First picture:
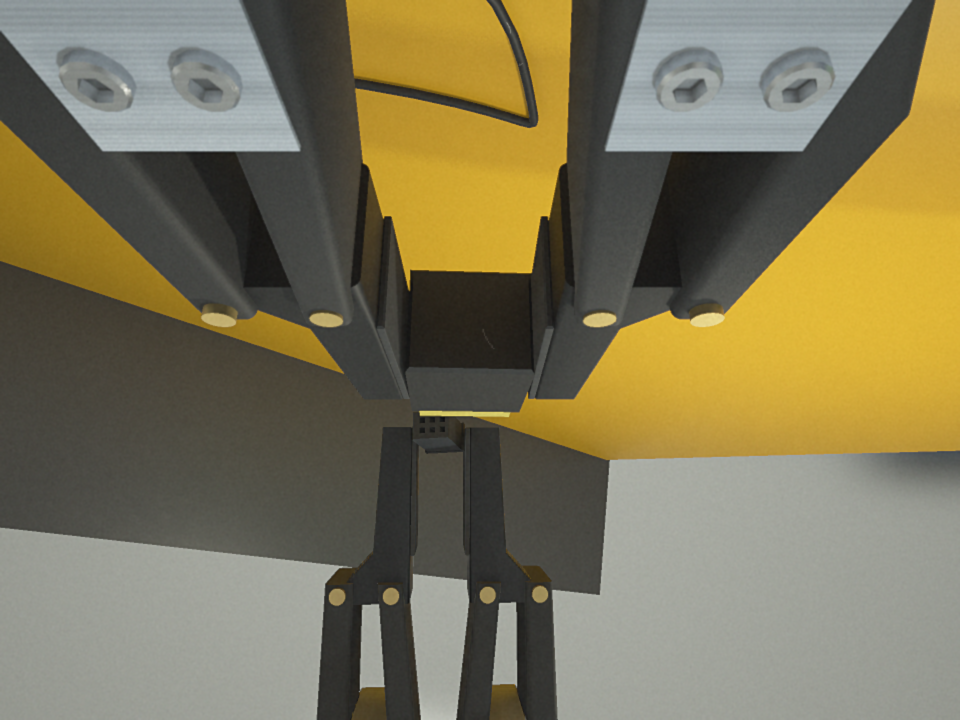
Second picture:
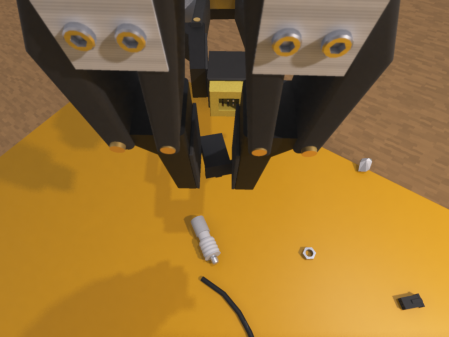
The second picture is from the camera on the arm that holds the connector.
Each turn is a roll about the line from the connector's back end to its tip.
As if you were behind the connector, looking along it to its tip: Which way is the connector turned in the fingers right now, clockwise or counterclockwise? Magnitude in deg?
0 degrees
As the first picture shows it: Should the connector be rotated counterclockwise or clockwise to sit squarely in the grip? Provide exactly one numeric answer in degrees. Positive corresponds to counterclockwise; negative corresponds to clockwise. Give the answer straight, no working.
0
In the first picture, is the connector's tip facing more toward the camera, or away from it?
Toward
